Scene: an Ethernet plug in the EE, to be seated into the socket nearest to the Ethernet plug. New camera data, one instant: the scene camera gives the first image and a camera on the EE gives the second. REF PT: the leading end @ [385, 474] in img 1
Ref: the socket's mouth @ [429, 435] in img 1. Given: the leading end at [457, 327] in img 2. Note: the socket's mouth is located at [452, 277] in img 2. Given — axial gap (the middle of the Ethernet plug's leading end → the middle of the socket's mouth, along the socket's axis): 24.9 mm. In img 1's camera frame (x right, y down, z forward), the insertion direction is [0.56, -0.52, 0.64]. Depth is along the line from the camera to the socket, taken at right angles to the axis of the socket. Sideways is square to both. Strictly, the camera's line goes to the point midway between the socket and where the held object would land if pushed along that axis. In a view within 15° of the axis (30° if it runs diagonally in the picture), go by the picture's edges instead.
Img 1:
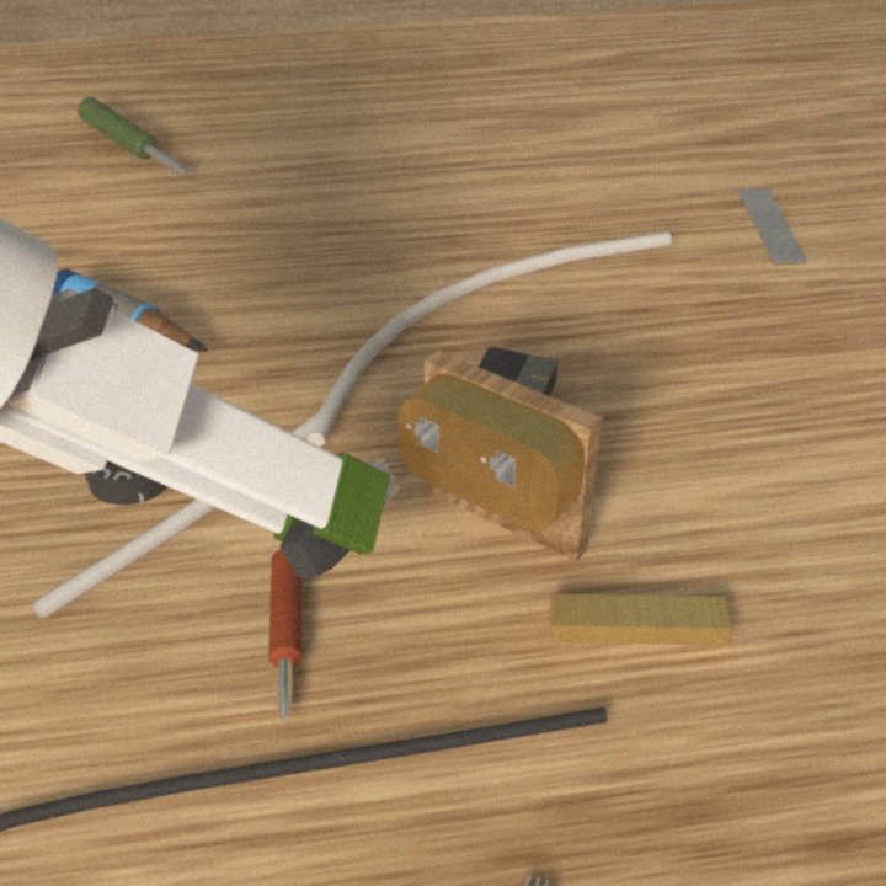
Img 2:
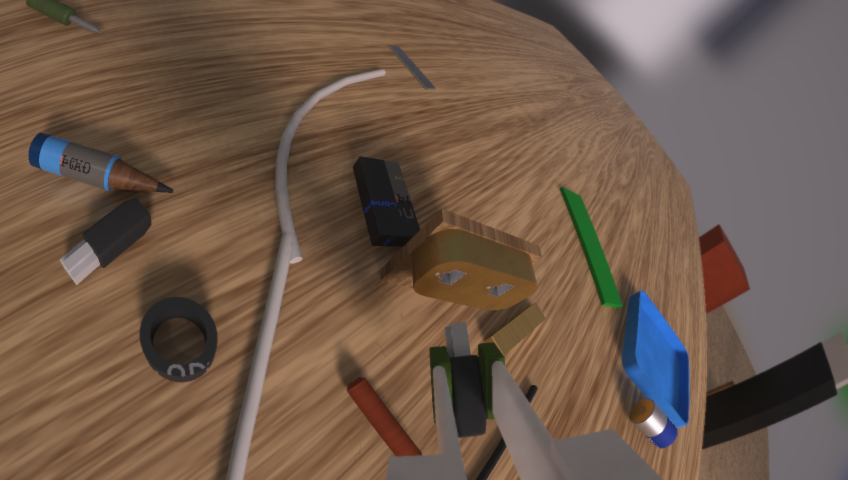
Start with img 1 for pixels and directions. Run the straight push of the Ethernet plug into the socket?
Not yet. Roll the Ethernet plug 33.4° clockwise, as seen from its tail end. Then push it straight in.
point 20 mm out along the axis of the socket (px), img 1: [394, 466]
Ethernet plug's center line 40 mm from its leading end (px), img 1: [312, 547]
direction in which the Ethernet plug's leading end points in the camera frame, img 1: [0.53, -0.54, 0.66]
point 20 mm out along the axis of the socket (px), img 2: [456, 317]
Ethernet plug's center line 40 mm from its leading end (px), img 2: [469, 419]
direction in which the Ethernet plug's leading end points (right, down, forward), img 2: [-0.09, -0.83, 0.55]
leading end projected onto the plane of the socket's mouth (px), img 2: [452, 277]
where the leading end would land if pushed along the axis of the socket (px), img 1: [429, 435]
